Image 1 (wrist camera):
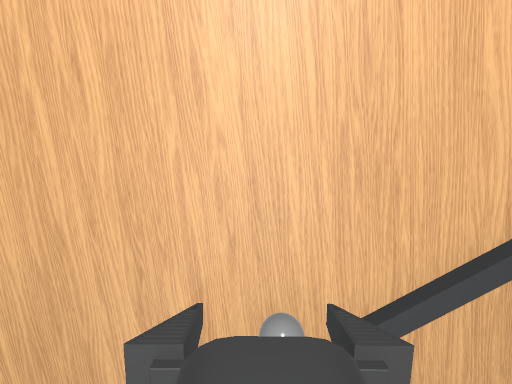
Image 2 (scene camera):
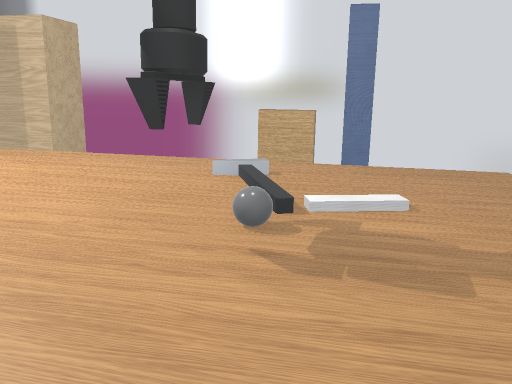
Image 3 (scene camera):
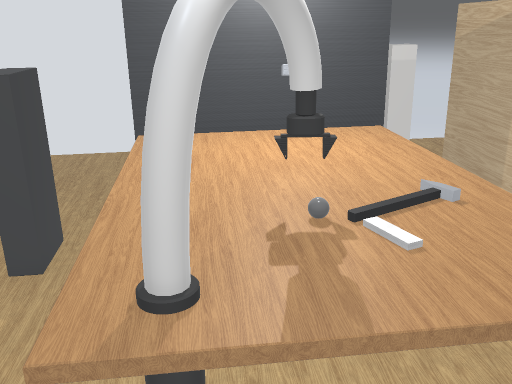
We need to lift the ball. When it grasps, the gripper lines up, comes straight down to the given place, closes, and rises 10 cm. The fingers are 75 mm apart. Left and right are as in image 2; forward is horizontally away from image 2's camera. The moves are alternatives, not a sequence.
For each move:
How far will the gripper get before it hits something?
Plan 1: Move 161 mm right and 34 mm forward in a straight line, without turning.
All the way
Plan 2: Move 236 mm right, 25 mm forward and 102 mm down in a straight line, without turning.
About 228 mm
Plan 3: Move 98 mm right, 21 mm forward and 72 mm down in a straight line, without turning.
About 110 mm
